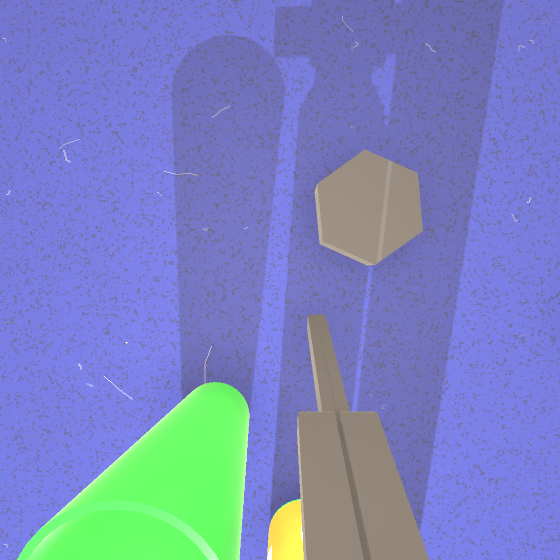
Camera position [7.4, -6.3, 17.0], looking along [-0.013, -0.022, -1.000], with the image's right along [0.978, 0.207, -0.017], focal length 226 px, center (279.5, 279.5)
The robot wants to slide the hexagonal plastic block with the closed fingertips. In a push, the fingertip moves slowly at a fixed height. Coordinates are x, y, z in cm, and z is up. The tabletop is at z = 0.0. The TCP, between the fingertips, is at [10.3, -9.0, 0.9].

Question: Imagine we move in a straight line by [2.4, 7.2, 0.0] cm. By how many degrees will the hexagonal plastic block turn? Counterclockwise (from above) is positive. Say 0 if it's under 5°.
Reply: 17

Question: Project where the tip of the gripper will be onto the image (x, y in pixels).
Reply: [370, 228]
